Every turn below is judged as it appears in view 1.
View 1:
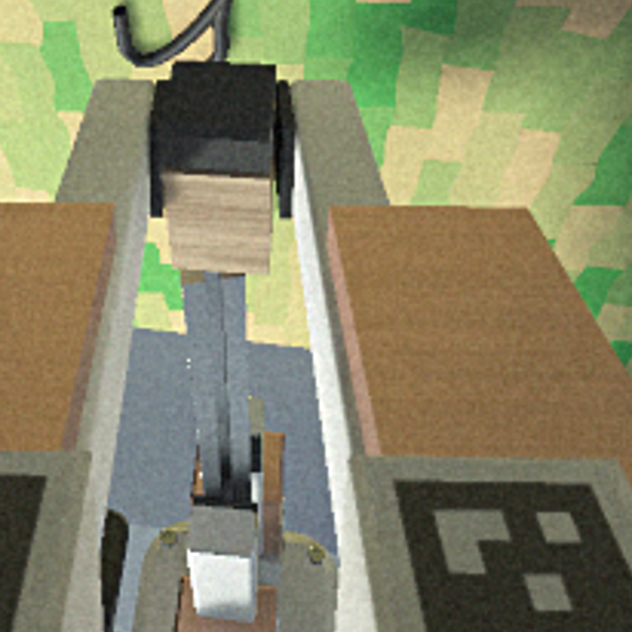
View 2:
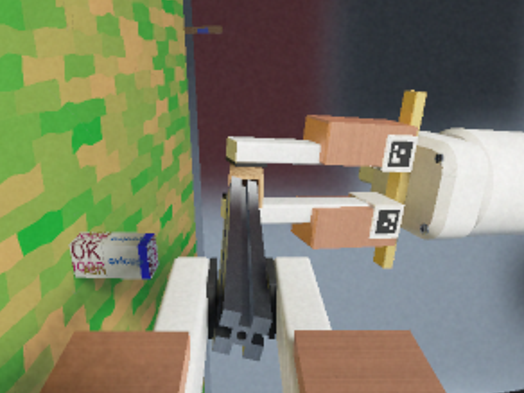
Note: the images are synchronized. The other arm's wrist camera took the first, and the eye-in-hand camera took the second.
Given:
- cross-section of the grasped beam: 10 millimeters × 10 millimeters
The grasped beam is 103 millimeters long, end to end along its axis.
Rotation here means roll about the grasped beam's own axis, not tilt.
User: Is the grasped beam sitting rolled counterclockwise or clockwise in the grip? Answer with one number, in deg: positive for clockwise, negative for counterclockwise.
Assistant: -15
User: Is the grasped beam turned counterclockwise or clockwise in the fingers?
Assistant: Counterclockwise
